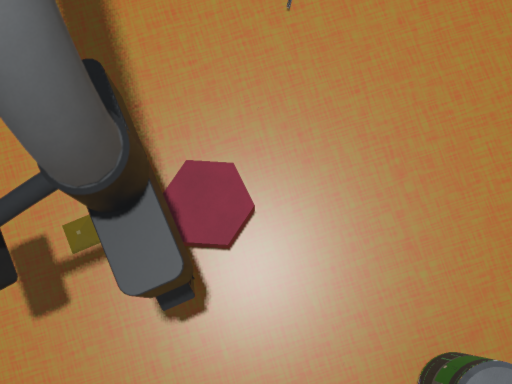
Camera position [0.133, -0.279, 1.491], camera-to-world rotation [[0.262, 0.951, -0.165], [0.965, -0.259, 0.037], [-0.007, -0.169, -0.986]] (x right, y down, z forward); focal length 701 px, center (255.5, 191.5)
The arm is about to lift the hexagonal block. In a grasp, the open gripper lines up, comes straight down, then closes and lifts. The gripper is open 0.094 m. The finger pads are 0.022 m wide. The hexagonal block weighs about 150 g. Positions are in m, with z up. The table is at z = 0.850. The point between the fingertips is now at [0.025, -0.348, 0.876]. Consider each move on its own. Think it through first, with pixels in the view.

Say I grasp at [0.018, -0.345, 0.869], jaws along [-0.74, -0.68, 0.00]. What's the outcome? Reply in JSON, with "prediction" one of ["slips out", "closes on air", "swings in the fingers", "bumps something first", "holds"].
Open fingertips: [113, 179] and [200, 234]
Their height above the table: 0.019 m
Way in: a finger hits the hexagonal block at [192, 242].
Answer: {"prediction": "bumps something first"}

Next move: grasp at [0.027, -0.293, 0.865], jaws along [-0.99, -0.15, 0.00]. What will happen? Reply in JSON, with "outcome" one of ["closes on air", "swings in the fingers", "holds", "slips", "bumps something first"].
Open fingertips: [195, 155] and [236, 249]
Their height above the table: 0.015 m
Way in: clear.
The fingers overlap it by 0.020 m from their tips.
Width at the pads: 0.083 m
Once gripped, the pads press on it head-on.
Weight: about 150 g
Center of mass: [208, 204], 0.007 m horizontally from the middle of where it's gripped
The pads can hold that.
Answer: {"outcome": "holds"}

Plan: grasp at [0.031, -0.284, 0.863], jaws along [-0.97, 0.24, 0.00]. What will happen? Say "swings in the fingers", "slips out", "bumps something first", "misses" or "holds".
Open fingertips: [225, 153] and [227, 255]
Their height above the table: 0.013 m
Way in: clear.
The fingers overlap it by 0.023 m from their tips.
Width at the pads: 0.073 m
Once gripped, the pads press on it head-on.
Weight: about 150 g
Center of mass: [208, 204], 0.017 m horizontally from the middle of where it's gripped
The pads can hold that.
Answer: holds

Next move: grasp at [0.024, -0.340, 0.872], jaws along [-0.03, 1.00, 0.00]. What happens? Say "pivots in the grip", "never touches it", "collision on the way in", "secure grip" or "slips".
Open fingertips: [112, 226] and [213, 195]
Their height above the table: 0.022 m
Way in: a finger hits the hexagonal block at [216, 204].
Answer: collision on the way in

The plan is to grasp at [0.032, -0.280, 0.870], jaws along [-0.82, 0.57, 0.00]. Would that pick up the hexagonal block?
Open fingertips: [212, 251] and [247, 153]
Their height above the table: 0.020 m
Way in: clear.
The fingers overlap it by 0.016 m from their tips.
Width at the pads: 0.076 m
Once gripped, the pads press on it about 10° from head-on.
Weight: about 150 g
Center of mass: [208, 204], 0.018 m horizontally from the middle of where it's gripped
The pads can hold that.
Answer: Yes.

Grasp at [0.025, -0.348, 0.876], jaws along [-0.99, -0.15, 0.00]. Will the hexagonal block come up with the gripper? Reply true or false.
Open fingertips: [134, 166] and [174, 262]
Their height above the table: 0.026 m
Way in: clear.
The fingers overlap it by 0.009 m from their tips.
They only catch its edge, so the first finger pushes it aside.
Answer: false

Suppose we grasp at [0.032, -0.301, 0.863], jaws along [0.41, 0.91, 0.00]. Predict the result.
Open fingertips: [157, 201] and [259, 217]
Their height above the table: 0.013 m
Way in: clear.
The fingers overlap it by 0.022 m from their tips.
Width at the pads: 0.083 m
Once gripped, the pads press on it head-on.
Weight: about 150 g
Center of mass: [208, 204], 0.003 m horizontally from the middle of where it's gripped
The pads can hold that.
Answer: It's held firmly, and lifts cleanly.

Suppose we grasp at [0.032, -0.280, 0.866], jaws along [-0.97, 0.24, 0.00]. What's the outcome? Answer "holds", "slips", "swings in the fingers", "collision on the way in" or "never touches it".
Open fingertips: [229, 152] and [231, 255]
Their height above the table: 0.016 m
Way in: clear.
The fingers overlap it by 0.019 m from their tips.
Width at the pads: 0.073 m
Once gripped, the pads press on it head-on.
Weight: about 150 g
Center of mass: [208, 204], 0.020 m horizontally from the middle of where it's gripped
The pads can hold that.
Answer: holds
